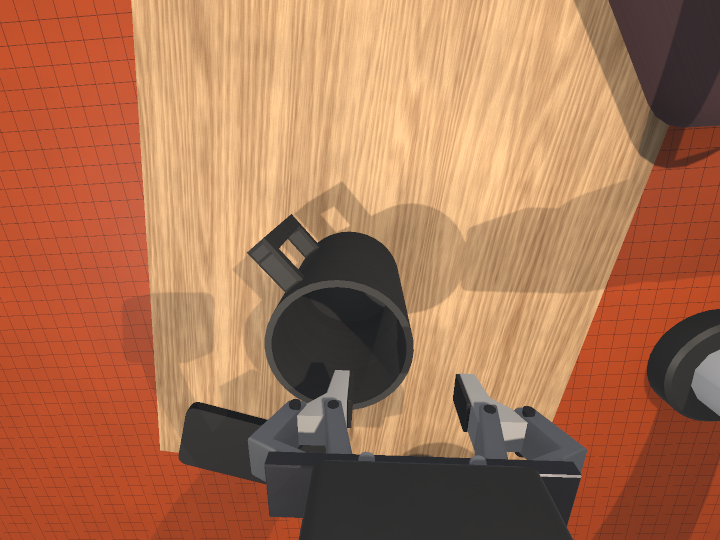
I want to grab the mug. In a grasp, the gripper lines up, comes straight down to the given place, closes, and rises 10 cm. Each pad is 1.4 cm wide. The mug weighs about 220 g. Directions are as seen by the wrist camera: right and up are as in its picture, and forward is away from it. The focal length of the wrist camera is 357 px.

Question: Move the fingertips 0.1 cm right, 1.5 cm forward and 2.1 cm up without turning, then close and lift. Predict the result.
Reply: It's held firmly, and lifts cleanly.
